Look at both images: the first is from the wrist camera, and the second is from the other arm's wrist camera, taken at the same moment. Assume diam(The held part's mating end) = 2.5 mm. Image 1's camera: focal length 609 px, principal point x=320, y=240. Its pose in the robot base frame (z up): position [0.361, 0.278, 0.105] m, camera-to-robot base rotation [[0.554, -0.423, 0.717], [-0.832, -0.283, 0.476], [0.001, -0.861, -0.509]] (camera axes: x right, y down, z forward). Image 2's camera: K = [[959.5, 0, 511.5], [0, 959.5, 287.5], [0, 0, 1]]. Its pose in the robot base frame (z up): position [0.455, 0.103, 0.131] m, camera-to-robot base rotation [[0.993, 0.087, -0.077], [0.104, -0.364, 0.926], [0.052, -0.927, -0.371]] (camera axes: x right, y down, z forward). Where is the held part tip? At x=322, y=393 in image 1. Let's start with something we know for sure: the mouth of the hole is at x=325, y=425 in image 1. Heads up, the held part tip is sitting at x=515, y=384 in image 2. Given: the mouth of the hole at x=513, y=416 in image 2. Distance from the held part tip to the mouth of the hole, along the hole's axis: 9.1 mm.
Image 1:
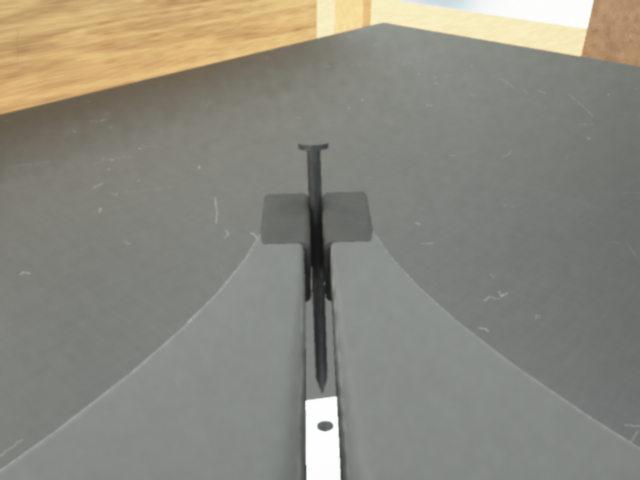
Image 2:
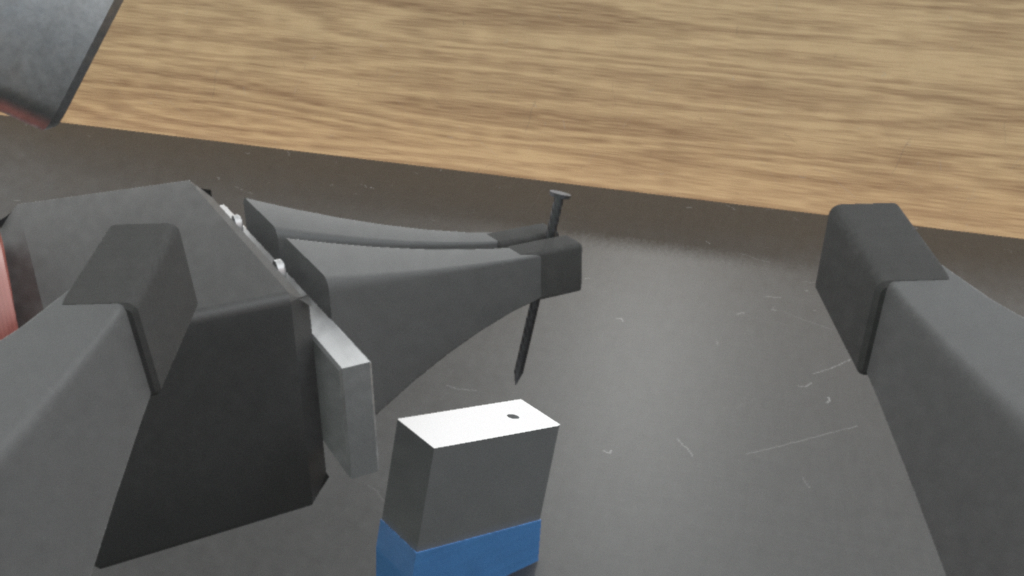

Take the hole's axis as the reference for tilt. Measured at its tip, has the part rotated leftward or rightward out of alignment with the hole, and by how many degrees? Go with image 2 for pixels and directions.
Leftward, 2°
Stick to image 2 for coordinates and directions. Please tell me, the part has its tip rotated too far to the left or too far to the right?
Too far to the left.
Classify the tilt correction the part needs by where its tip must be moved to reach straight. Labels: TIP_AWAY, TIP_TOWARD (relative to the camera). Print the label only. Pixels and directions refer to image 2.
TIP_AWAY
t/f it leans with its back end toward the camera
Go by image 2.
false
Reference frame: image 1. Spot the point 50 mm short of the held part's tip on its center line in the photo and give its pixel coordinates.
x=313, y=155
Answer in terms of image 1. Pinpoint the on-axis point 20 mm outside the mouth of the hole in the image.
x=322, y=345
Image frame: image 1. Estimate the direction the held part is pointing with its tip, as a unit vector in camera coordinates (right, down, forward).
[0.03, 0.95, 0.32]
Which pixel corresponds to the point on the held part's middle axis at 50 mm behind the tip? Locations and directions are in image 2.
x=558, y=202
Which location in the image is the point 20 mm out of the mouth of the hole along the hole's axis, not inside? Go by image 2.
x=526, y=347
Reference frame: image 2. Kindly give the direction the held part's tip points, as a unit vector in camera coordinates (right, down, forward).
[-0.21, 0.95, 0.24]
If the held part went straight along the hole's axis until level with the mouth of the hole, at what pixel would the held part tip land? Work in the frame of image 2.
x=509, y=416
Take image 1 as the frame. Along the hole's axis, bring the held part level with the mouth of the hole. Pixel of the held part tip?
x=323, y=428
